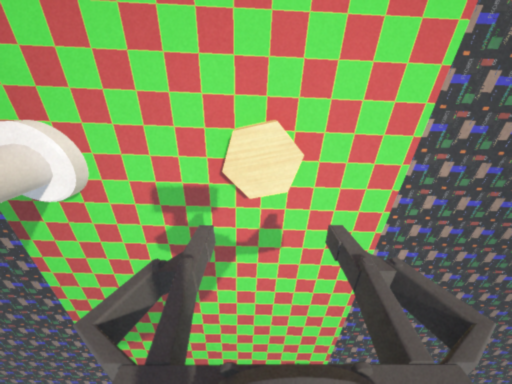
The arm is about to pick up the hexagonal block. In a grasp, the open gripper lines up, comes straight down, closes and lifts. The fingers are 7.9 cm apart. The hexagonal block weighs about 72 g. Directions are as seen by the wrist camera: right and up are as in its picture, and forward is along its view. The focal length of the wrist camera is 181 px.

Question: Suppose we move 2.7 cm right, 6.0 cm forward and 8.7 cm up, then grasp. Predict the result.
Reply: A finger hits the hexagonal block on the way in.
